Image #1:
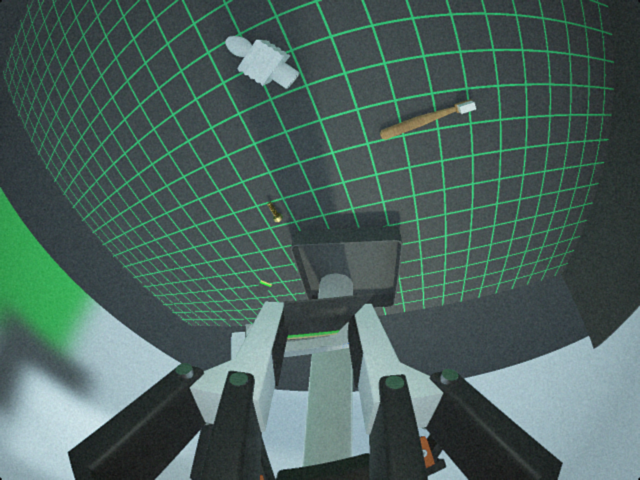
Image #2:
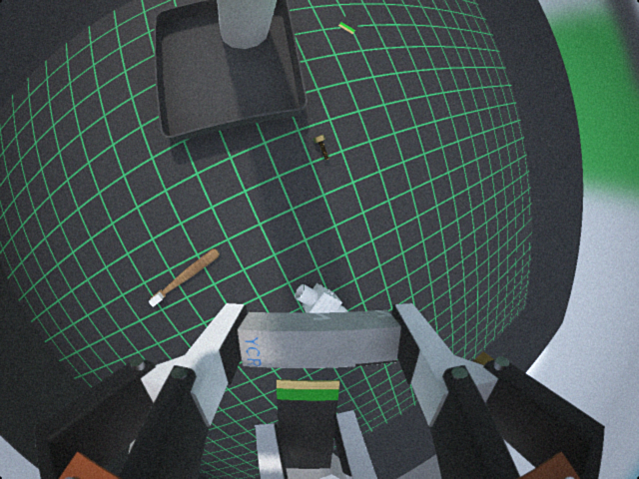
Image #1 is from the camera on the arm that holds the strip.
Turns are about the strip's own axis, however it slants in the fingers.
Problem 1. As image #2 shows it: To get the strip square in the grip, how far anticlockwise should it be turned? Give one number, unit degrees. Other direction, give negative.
8.7
